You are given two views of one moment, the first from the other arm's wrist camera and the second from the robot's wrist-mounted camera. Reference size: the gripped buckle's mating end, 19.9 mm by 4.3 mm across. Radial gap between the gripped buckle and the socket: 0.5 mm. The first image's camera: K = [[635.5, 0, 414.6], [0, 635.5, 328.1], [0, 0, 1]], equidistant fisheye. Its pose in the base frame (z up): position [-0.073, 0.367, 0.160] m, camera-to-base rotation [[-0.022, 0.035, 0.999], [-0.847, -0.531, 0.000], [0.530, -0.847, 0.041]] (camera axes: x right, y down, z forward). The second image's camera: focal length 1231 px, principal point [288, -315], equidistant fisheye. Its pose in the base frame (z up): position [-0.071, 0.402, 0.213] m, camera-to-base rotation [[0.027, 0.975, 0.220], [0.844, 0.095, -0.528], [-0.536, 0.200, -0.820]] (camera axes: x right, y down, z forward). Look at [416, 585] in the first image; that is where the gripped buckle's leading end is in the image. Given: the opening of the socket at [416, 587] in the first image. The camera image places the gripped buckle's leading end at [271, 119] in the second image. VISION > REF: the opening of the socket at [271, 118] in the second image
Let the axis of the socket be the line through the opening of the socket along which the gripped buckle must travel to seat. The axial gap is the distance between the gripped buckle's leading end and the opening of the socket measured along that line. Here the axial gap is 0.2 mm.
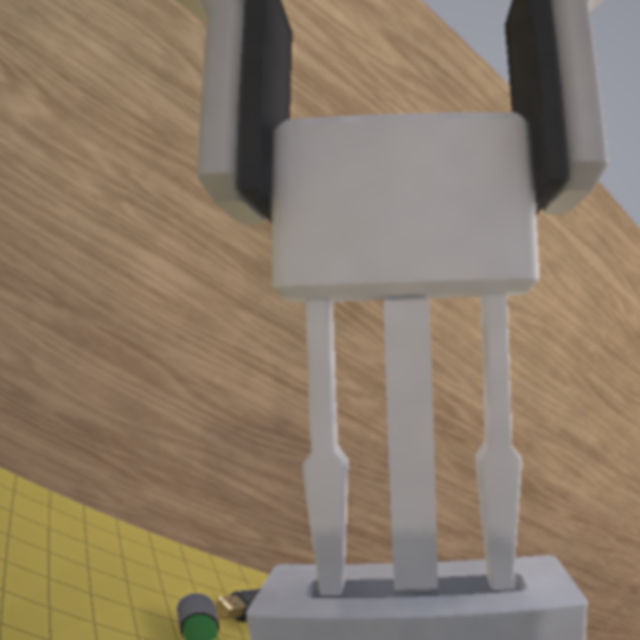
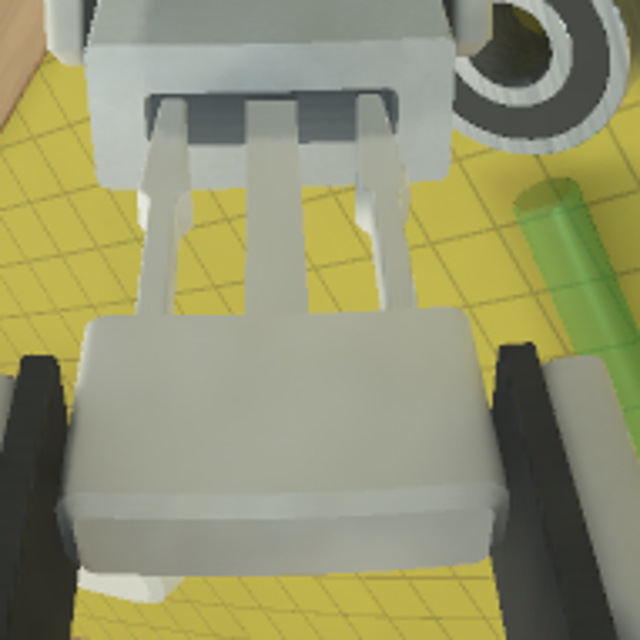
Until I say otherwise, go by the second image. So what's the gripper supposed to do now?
It's lined up and straight, so push it straight in.
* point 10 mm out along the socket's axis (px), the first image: [412, 486]
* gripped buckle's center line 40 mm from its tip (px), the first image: [402, 164]
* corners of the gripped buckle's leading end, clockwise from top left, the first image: [325, 579], [506, 573], [513, 588], [319, 595]
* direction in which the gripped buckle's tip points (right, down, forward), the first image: [0.03, 1.00, -0.03]
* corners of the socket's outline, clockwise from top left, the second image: [142, 93], [398, 87], [397, 139], [147, 145]
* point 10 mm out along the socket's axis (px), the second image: [273, 188]
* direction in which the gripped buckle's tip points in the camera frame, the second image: [-0.03, -0.22, 0.98]
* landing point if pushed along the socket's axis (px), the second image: [271, 118]
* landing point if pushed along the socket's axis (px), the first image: [416, 587]

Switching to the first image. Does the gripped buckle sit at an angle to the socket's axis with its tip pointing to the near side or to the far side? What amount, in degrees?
0°
